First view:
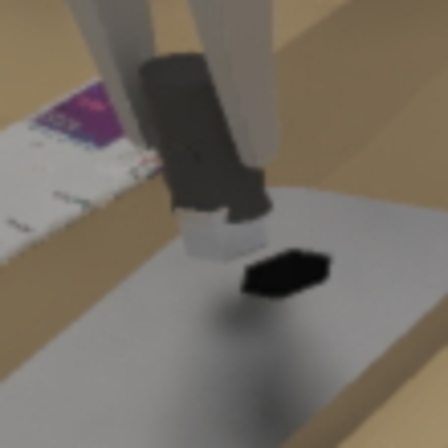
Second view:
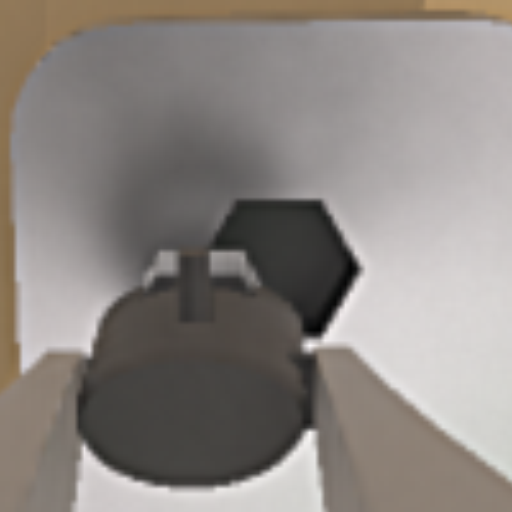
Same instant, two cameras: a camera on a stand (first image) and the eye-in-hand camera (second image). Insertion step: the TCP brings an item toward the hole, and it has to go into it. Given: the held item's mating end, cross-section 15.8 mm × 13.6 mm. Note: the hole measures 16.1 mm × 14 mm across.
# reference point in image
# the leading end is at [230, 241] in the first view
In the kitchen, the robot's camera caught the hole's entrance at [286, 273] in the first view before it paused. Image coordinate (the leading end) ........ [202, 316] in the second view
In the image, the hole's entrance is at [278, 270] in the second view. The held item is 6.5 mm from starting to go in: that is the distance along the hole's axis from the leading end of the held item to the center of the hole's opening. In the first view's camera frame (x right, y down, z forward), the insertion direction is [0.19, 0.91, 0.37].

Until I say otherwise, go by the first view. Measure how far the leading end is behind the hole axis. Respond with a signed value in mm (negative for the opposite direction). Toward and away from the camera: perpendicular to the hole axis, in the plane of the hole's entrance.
3

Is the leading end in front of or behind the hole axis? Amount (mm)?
3 mm behind

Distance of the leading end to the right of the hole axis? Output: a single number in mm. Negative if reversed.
-8

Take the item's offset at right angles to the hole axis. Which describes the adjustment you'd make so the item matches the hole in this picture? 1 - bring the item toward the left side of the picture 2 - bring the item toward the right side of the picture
2

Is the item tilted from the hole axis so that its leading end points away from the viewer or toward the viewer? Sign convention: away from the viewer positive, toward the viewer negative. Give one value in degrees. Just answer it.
-1

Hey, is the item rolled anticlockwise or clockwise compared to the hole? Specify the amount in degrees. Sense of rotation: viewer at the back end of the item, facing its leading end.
0°

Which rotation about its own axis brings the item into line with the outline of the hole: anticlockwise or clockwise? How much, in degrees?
0°
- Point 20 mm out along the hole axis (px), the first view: [261, 167]
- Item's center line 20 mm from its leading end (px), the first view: [203, 134]
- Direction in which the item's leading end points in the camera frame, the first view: [0.21, 0.91, 0.35]
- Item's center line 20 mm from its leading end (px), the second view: [195, 378]
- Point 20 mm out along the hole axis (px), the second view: [287, 325]
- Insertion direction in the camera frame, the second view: [-0.01, -0.24, 0.97]
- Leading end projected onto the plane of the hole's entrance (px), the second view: [202, 298]
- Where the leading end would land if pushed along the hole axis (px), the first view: [238, 275]
